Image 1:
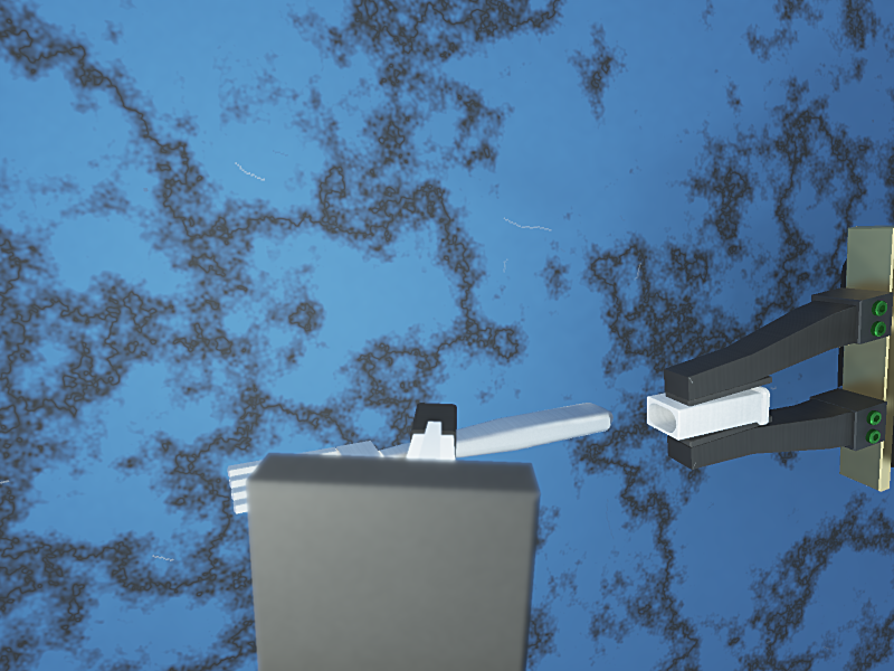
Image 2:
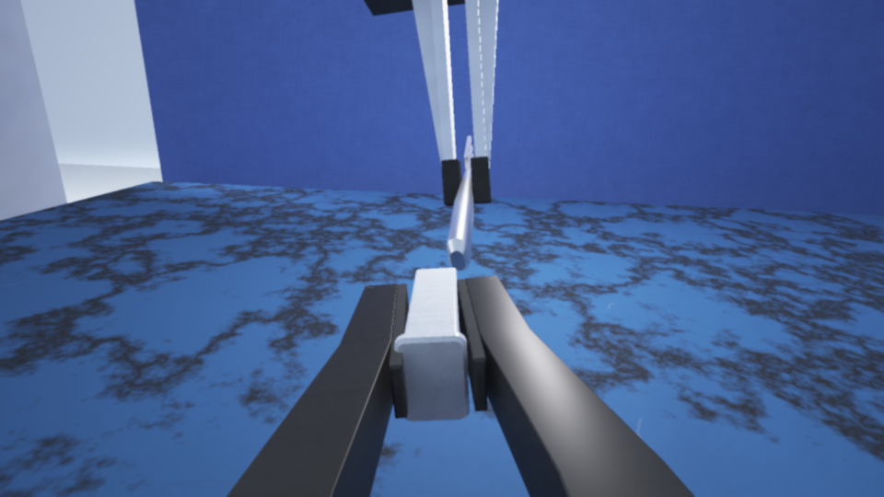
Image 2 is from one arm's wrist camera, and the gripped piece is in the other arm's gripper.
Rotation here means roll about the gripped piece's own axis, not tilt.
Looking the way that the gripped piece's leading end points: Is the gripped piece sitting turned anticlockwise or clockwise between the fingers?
Clockwise

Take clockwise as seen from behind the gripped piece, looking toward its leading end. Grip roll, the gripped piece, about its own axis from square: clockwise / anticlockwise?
Clockwise

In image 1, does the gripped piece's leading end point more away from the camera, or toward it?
Away
